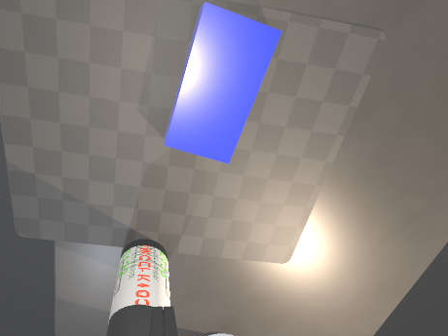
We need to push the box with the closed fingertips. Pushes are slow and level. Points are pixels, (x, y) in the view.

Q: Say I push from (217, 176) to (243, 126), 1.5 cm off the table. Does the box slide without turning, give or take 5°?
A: No.
